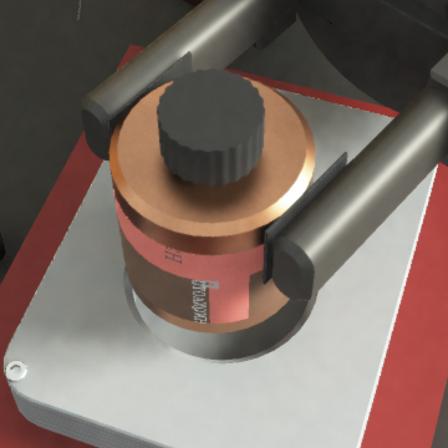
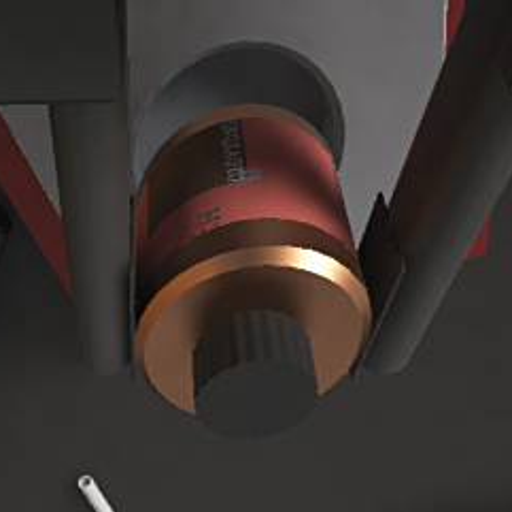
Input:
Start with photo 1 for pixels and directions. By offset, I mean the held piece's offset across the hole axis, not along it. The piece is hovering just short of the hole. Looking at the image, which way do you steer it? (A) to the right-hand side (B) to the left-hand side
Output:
A
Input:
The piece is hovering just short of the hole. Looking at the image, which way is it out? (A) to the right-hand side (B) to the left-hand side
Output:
B
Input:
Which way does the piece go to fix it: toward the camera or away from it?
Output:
Away from the camera, 1.3 mm.
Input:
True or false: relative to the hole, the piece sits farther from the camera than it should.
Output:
False
